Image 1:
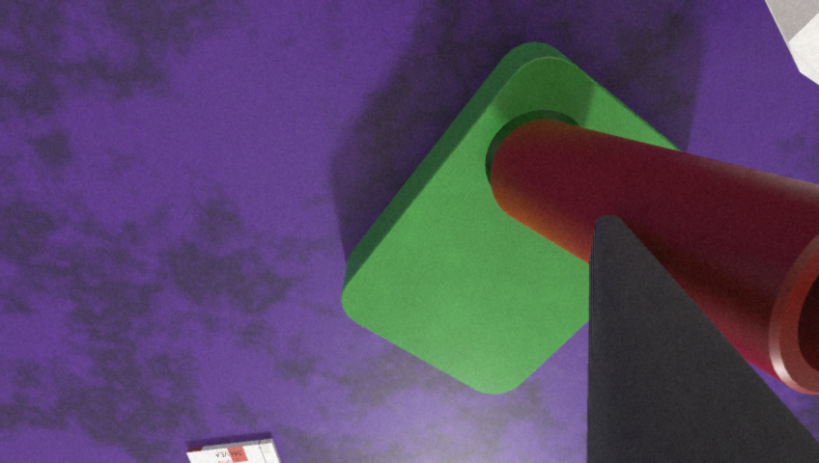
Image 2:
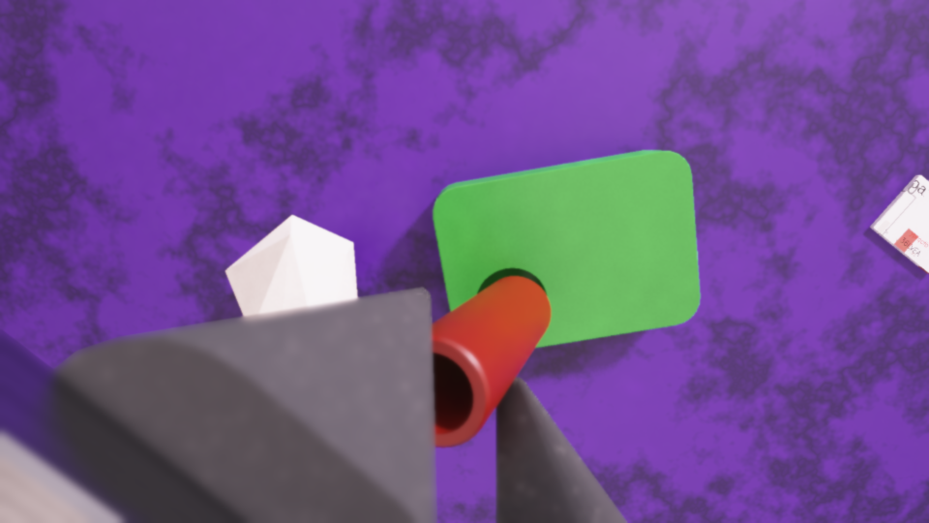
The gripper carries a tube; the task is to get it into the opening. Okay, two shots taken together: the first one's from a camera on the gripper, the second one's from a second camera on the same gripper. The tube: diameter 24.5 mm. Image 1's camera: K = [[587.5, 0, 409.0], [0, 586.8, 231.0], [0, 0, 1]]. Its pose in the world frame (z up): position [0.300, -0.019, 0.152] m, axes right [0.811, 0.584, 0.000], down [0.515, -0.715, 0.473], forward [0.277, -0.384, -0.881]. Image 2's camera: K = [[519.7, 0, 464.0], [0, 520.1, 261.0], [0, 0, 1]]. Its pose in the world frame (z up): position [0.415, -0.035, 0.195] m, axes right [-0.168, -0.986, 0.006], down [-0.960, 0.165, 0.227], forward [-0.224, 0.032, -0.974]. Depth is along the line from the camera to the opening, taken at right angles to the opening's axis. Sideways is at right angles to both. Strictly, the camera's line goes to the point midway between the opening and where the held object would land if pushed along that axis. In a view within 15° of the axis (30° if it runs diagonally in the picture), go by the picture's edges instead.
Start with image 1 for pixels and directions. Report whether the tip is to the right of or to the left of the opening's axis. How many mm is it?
1.0 mm left
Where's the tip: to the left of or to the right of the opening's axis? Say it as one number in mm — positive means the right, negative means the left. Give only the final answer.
-1.0
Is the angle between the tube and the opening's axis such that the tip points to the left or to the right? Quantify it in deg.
20 degrees left
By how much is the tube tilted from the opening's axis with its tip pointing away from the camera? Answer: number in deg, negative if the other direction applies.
0
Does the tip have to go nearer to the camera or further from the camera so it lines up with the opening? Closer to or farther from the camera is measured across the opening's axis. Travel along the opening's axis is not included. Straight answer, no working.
further
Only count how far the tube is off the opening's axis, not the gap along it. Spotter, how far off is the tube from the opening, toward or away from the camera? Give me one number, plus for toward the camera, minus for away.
+0.6 mm
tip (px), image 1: (538, 172)
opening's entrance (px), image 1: (538, 161)
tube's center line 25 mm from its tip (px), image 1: (600, 198)
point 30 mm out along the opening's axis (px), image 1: (567, 217)
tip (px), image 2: (515, 311)
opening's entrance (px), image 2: (511, 302)
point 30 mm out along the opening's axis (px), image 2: (521, 333)
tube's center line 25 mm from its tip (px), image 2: (497, 329)
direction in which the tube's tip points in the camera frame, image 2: [0.32, -0.13, 0.94]
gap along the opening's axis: 6.7 mm
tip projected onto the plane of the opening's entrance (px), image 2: (513, 305)
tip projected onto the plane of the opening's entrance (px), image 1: (533, 161)
